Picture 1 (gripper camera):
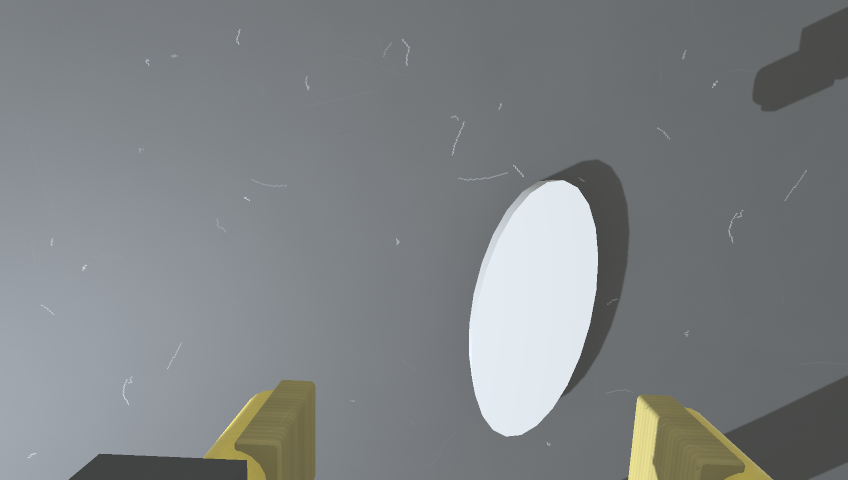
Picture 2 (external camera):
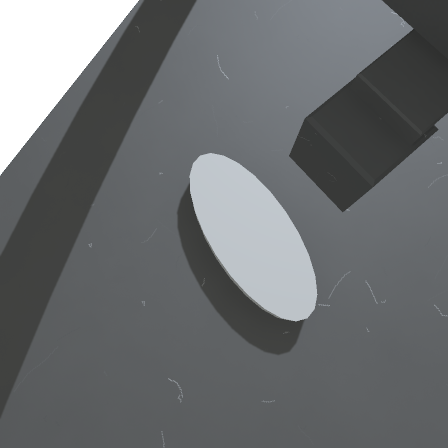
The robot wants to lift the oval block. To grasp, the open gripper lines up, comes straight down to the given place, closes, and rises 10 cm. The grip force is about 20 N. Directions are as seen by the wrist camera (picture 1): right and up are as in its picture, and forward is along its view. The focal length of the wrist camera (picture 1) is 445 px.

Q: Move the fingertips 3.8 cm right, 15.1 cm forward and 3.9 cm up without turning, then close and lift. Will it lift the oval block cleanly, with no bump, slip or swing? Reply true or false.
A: false
